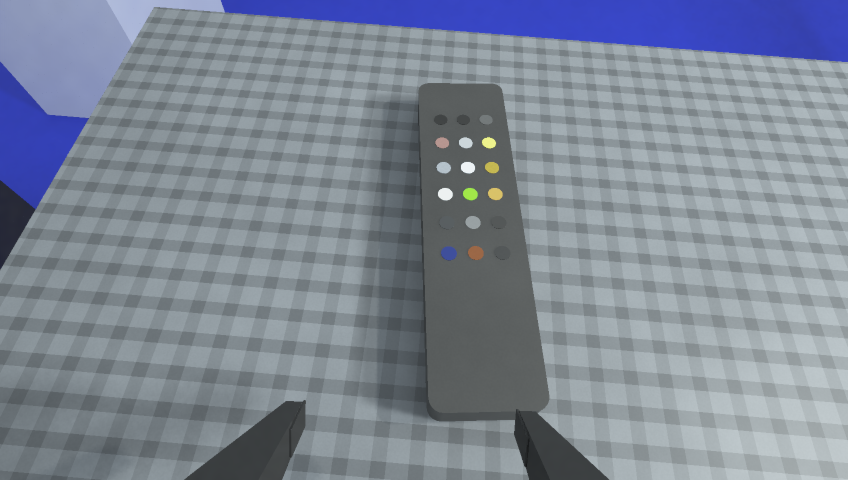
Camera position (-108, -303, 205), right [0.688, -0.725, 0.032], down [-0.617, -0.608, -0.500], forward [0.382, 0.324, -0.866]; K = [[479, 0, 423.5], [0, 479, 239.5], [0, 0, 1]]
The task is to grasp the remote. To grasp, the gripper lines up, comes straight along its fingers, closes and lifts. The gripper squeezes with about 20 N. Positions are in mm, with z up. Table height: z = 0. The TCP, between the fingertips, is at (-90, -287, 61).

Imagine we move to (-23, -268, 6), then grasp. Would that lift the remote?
Yes

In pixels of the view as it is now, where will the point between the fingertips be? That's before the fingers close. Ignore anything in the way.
(483, 296)

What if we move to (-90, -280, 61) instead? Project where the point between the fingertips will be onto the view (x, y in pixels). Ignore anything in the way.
(394, 401)

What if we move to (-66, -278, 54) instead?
(442, 345)

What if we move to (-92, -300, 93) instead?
(446, 443)

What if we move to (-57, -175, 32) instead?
(281, 187)

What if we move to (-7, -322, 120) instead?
(787, 203)

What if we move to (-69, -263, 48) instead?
(404, 328)

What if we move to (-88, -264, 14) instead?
(370, 394)
